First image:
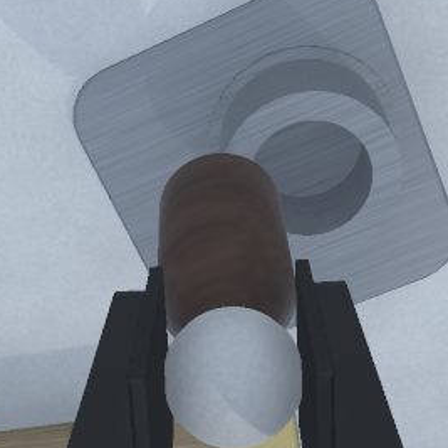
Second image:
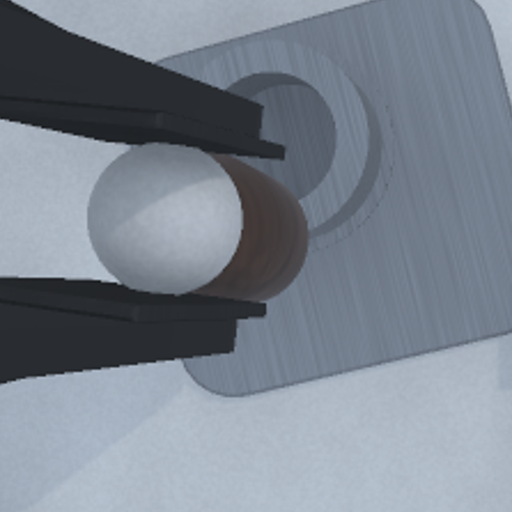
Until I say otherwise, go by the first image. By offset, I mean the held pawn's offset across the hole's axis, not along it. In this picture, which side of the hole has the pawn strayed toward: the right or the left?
It has strayed toward the left.
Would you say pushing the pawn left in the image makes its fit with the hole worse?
Yes
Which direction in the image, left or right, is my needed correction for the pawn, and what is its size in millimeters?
Right, 15.4 mm
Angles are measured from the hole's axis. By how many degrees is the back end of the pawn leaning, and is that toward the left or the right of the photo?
1.6°, toward the right.
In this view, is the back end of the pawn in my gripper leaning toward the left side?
No
